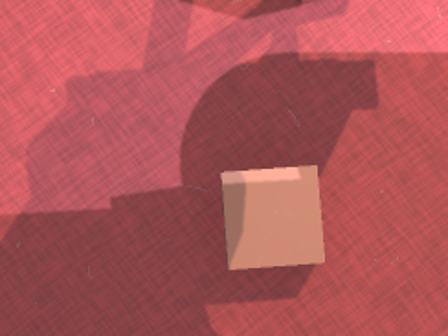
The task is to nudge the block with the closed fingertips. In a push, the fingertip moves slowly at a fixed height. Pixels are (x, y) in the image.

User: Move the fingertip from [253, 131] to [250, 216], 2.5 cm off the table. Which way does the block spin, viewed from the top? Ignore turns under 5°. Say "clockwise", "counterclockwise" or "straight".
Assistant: counterclockwise
